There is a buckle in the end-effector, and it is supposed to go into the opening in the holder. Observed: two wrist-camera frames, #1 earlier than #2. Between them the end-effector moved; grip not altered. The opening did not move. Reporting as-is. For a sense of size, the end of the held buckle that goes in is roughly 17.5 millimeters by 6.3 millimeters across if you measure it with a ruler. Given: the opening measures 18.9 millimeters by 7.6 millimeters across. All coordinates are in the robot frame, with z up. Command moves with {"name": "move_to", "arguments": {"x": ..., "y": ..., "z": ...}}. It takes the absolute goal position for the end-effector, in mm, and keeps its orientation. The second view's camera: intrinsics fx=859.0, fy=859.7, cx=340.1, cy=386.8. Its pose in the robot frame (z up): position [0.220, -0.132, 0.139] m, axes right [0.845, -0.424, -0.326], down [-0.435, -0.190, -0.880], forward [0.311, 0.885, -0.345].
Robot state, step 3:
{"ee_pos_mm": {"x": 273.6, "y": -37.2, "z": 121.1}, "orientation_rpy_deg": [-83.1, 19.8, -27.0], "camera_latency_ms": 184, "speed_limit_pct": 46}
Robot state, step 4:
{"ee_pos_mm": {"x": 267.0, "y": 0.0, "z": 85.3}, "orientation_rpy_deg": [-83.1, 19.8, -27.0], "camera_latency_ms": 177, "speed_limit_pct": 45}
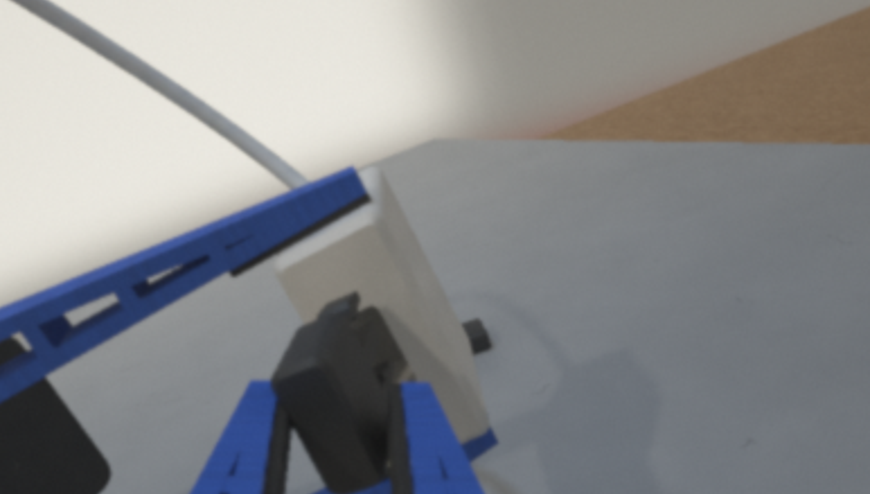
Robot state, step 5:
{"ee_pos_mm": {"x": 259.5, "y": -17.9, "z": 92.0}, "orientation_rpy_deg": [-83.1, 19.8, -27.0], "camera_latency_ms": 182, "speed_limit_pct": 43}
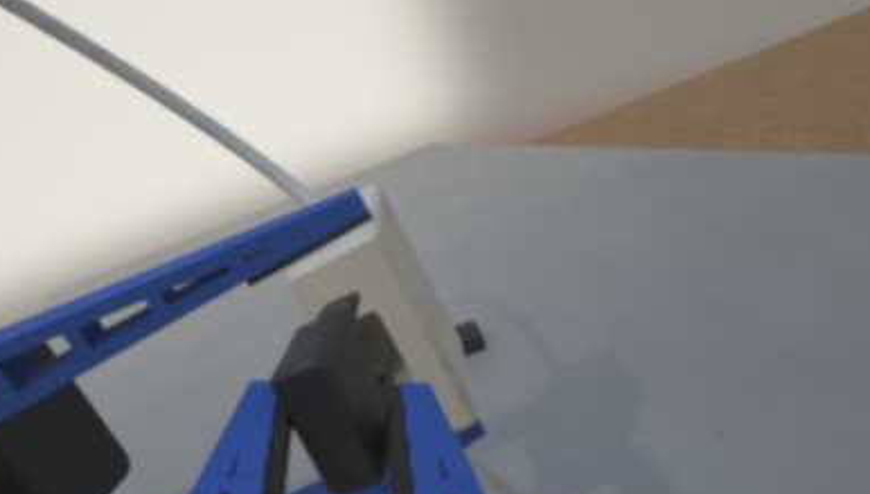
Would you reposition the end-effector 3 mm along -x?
{"name": "move_to", "arguments": {"x": 256.5, "y": -17.9, "z": 92.0}}
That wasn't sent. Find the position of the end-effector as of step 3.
{"x": 273.6, "y": -37.2, "z": 121.1}
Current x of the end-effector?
259.5 mm
